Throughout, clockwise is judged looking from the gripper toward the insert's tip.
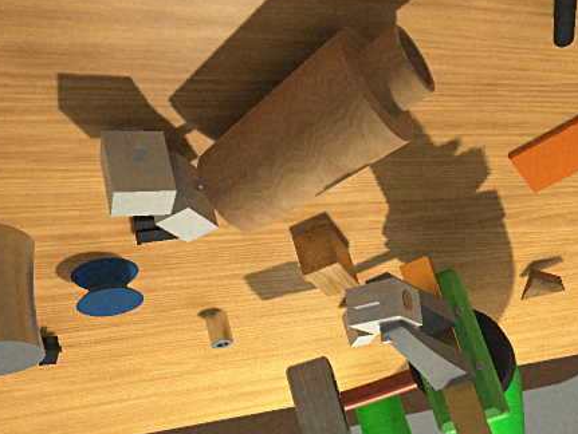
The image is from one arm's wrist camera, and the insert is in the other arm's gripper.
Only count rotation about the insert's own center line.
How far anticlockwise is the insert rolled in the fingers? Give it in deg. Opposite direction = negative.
12
